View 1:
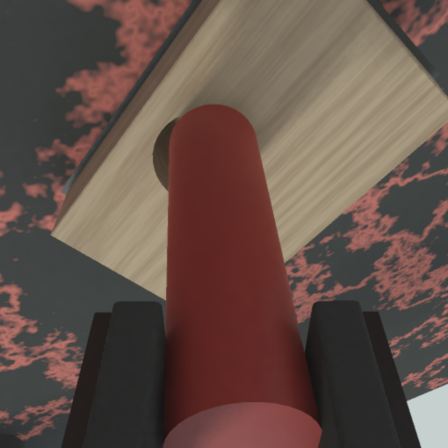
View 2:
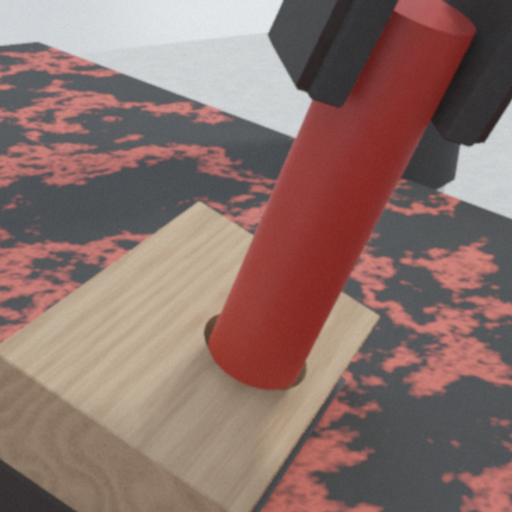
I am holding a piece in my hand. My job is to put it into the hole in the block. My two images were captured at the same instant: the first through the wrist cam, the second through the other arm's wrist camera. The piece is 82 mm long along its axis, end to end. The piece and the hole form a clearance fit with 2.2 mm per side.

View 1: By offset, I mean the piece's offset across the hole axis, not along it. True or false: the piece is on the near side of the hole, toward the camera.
True

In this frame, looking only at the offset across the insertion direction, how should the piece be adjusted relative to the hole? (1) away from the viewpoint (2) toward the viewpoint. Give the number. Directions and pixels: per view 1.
1

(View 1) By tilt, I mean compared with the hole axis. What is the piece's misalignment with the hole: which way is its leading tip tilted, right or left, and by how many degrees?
Left, 3 degrees

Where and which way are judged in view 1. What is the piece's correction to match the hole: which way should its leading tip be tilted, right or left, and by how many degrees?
Right, 3 degrees

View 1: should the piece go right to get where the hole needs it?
no

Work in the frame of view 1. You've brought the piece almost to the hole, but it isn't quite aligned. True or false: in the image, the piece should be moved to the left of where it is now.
True
